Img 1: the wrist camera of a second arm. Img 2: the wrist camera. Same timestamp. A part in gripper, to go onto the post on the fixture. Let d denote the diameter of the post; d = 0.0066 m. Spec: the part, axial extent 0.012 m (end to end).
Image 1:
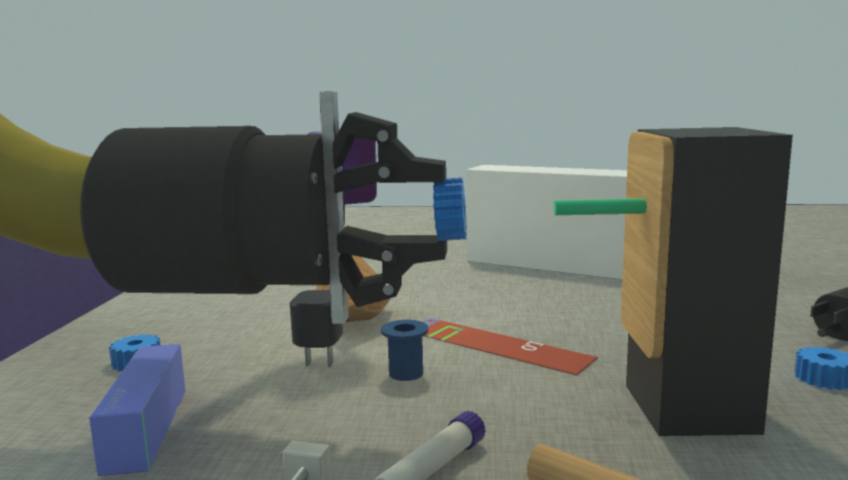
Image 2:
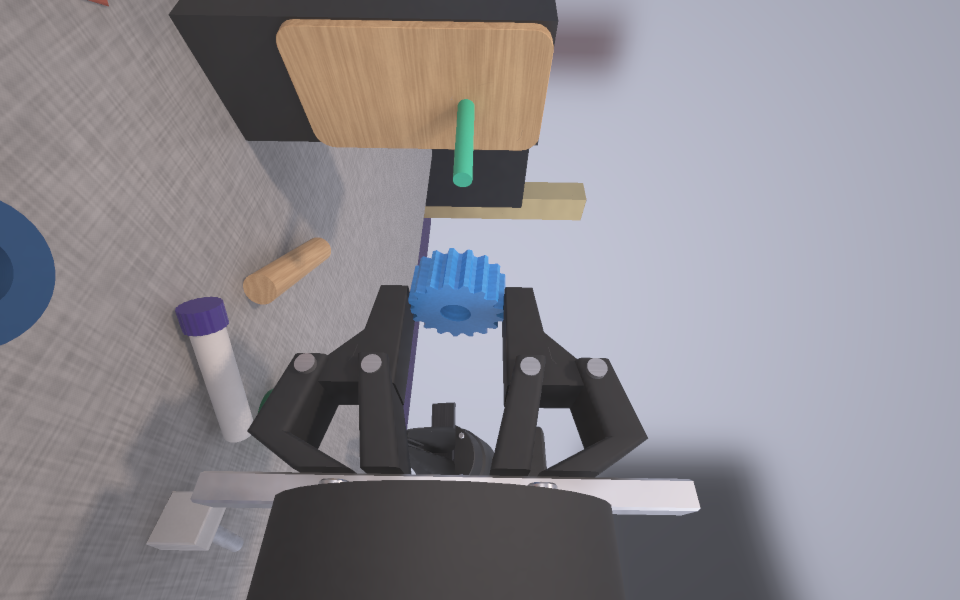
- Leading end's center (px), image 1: x=464, y=208
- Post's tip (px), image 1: x=554, y=207
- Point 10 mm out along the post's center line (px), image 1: x=531, y=208
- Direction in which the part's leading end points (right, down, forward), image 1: [0.99, -0.06, -0.13]
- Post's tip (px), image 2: x=462, y=180
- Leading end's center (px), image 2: x=460, y=278
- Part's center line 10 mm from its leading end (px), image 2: x=456, y=307
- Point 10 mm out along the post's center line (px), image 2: x=461, y=202
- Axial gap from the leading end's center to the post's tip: 38.9 mm
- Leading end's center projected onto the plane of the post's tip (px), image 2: x=464, y=181
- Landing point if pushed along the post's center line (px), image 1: x=554, y=206
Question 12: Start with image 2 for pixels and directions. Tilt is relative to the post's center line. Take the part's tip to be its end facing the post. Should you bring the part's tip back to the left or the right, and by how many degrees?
The left, 4°
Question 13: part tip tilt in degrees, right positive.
4
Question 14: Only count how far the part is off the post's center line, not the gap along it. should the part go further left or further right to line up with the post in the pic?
further left
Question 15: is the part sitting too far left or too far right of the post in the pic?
too far right
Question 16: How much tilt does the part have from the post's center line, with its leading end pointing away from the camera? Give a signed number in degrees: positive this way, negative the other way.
5
